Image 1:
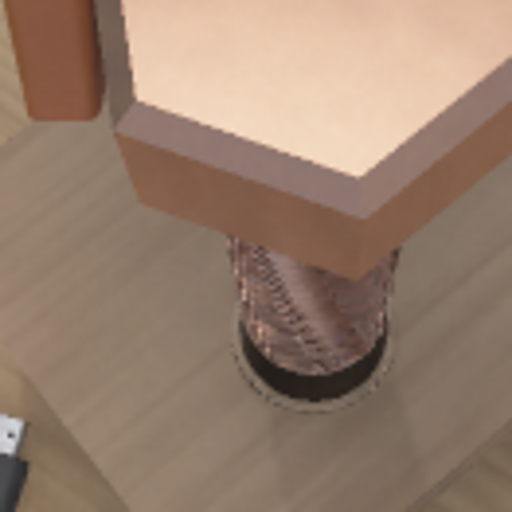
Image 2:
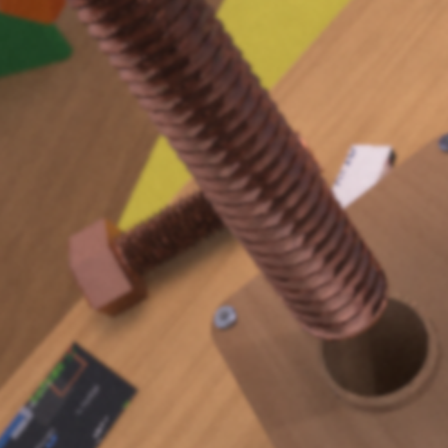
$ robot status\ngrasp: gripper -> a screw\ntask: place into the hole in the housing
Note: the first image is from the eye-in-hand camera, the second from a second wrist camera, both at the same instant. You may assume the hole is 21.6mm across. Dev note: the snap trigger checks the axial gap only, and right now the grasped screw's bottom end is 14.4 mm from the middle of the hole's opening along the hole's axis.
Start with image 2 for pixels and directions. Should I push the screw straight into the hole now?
Yes. It's lined up and straight, so slide it straight in.
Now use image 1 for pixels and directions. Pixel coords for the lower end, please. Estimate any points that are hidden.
(313, 304)
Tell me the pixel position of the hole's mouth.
(313, 326)
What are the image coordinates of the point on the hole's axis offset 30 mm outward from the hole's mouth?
(314, 277)
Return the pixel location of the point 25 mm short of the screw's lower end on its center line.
(314, 259)
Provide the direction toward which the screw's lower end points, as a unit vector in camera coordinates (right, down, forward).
[0.01, 0.33, 0.94]
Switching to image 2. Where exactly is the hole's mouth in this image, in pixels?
(373, 344)
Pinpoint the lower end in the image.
(340, 296)
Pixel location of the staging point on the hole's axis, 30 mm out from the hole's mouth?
(302, 241)
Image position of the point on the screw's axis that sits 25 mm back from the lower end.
(279, 206)
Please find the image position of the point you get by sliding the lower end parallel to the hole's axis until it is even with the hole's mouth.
(373, 344)
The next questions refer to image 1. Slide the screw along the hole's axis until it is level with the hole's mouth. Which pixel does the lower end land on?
(313, 326)
